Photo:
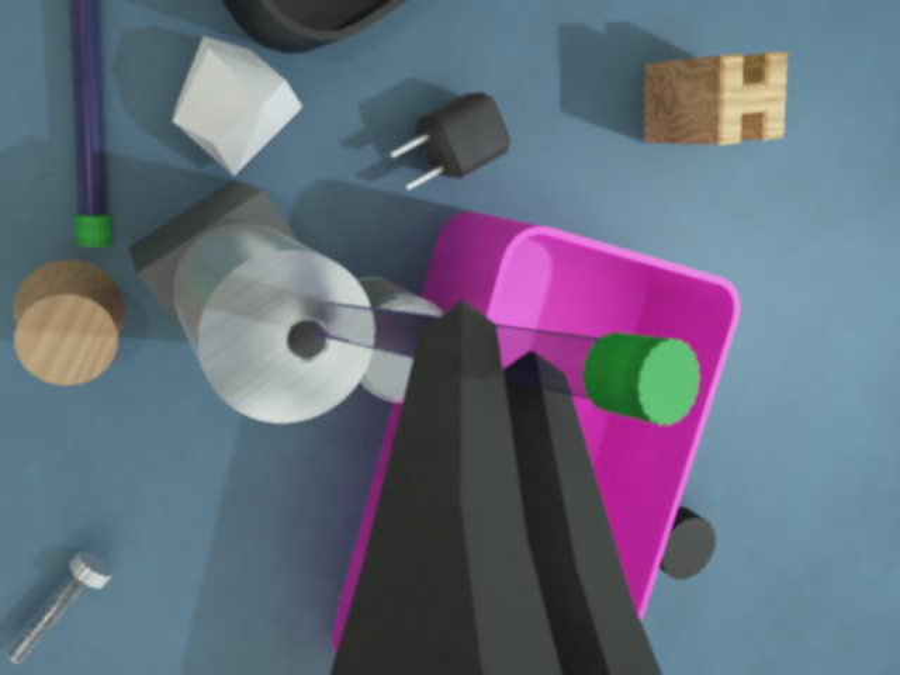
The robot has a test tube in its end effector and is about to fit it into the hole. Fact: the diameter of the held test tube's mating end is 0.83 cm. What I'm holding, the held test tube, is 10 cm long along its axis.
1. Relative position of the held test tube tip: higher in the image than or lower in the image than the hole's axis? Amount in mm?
higher, 5.0 mm
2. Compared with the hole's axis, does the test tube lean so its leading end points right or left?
left
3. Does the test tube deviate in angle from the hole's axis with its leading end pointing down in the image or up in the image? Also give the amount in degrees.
down, 7°
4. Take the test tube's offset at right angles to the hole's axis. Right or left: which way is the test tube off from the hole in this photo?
It's off to the right.
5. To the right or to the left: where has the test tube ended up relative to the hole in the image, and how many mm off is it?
To the right, 3.8 mm
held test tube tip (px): (326, 319)
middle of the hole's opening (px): (307, 340)
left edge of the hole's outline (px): (287, 342)
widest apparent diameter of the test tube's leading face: 34 px
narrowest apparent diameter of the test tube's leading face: 31 px
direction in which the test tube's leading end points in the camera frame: [-0.53, -0.09, 0.84]
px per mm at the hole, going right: 4.4
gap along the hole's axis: 3.1 mm
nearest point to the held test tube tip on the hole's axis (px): (310, 343)
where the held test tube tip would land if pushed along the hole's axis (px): (323, 316)
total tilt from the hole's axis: 12°
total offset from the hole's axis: 6.3 mm
